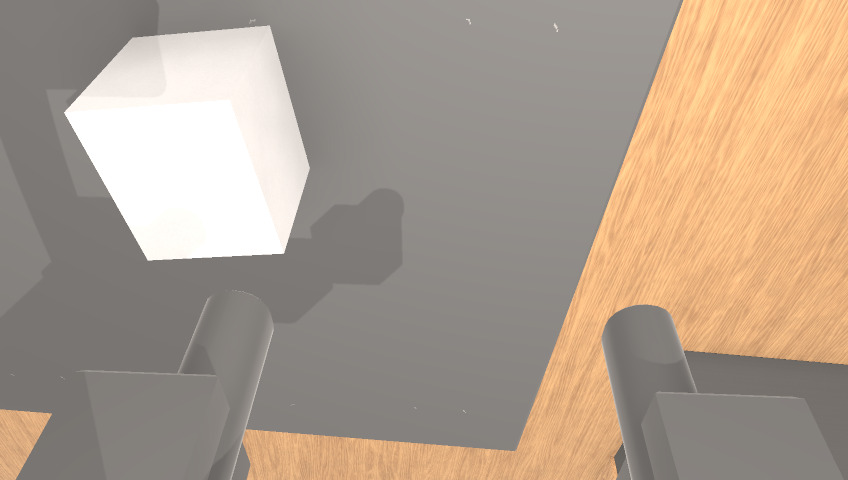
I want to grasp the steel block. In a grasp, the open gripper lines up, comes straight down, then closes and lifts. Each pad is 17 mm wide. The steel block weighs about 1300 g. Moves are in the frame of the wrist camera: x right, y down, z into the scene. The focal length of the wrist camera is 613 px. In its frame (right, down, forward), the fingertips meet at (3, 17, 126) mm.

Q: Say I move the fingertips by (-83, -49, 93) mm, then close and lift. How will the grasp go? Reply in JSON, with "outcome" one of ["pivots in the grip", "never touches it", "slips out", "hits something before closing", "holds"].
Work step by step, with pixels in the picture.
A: Open fingertips: (103, 147) and (292, 152)
Their height above the table: 31 mm
Way in: clear.
The fingers overlap it by 22 mm from their tips.
Width at the pads: 52 mm
Once gripped, the pads press on it about 5° from head-on.
Weight: about 1300 g
Center of mass: (207, 145), 1 mm horizontally from the middle of where it's gripped
The pads can hold that.
Answer: {"outcome": "holds"}

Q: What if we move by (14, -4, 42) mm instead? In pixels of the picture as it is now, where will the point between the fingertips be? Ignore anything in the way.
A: (485, 286)

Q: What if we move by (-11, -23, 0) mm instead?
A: (382, 209)

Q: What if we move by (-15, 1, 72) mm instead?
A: (385, 294)

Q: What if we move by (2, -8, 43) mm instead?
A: (439, 272)
